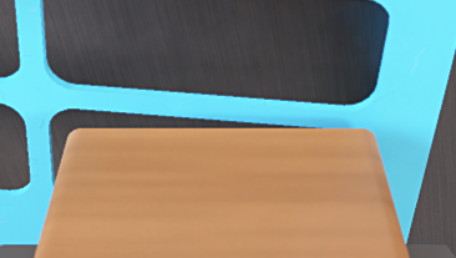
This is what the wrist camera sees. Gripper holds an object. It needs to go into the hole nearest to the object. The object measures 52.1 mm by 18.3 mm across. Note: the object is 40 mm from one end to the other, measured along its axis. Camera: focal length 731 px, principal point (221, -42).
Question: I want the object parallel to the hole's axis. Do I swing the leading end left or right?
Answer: Right
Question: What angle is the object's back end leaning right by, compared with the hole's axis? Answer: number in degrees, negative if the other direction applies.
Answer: +3
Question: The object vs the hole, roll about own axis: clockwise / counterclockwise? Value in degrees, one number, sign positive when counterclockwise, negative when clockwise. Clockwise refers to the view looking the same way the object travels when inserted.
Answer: +3
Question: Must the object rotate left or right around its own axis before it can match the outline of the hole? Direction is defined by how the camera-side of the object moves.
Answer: Right
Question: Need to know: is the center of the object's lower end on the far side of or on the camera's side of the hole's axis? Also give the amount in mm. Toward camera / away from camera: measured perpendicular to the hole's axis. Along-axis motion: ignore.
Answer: Camera's side, 5 mm
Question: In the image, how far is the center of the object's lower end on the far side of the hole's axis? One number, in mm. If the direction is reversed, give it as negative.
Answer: -5
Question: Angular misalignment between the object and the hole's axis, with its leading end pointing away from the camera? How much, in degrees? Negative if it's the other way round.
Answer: +1
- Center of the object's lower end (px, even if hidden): (221, 166)
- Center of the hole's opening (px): (204, 167)
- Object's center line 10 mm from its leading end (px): (221, 210)
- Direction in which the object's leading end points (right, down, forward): [0.00, -0.46, 0.89]
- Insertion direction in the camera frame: [0.05, -0.47, 0.88]
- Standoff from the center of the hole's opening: 4 mm
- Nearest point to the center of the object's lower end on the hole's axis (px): (203, 184)
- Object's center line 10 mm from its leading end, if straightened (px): (218, 210)
